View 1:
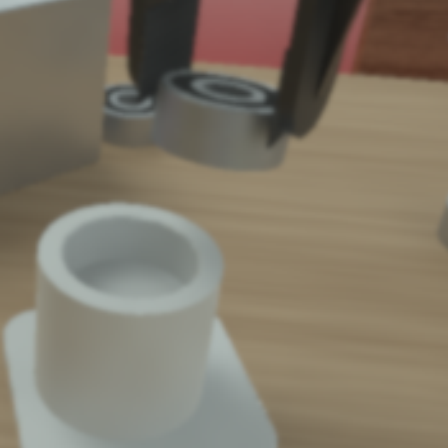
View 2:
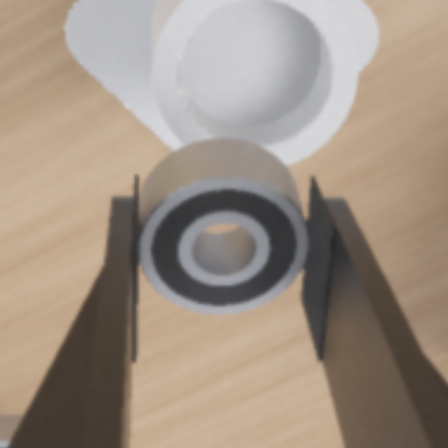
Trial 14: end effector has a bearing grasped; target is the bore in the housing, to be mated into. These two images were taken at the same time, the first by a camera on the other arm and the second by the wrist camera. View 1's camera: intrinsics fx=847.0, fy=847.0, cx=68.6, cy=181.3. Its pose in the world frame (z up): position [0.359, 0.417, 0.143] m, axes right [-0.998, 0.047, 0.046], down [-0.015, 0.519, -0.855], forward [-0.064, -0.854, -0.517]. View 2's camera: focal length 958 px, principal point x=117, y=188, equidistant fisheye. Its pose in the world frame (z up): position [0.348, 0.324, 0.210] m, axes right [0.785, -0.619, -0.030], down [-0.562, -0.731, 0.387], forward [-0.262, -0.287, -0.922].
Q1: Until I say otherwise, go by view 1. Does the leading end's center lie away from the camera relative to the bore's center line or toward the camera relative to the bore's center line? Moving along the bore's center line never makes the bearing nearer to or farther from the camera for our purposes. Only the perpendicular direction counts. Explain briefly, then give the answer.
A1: View 1: leading end at x=216, y=145, bore at x=130, y=254
View 2: leading end at x=218, y=208, bore at x=256, y=74
Let g be the gap along the axis, d the offset away from view 1's camera, and s the offset to the right in view 1
s ≈ 14.8 mm
In view 1 it looks 24.2 mm out along the axis: 0.81 g + 0.58 d - 0.03 s = 24.2
In view 2 it looks 19.1 mm out along the axis: 0.29 g + 0.95 d + 0.04 s = 19.1
Solving: g = 21.1 mm, d = 13.0 mm
Final answer: Away
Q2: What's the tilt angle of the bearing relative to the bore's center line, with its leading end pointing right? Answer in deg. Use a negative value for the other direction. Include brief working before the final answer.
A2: Leading end at x=216, y=145
10 mm back along its center line: x=226, y=100
If it were straight, that would be at x=223, y=102
The difference has a component of 3.2 px right
At about 5.0 px/mm, that's 3.2 / 5.0 = 0.6 mm
Its rear end leans asin(0.6 / 10) = 3° that way, so its leading end points left
Final answer: -3
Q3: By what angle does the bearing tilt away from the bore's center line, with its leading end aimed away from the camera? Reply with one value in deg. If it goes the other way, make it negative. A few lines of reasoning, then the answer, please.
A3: If it were straight, the bearing would be seen about 62° from end-on
It's seen about 72° from end-on
Its rear end leans 72 - 62 = 10° away from the camera, so its leading end points toward the camera
Final answer: -10
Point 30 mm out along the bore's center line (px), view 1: x=143, y=127
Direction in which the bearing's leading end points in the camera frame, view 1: [-0.14, 0.92, 0.37]
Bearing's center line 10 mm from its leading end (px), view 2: x=223, y=242
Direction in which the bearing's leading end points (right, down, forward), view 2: [0.01, -0.55, 0.84]
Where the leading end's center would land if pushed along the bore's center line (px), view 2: x=211, y=163
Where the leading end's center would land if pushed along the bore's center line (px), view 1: x=203, y=230
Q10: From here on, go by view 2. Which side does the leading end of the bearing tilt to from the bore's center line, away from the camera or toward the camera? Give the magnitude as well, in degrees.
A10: Toward, 10°
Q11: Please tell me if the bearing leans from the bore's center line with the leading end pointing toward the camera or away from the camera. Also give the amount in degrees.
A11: Toward, 10°
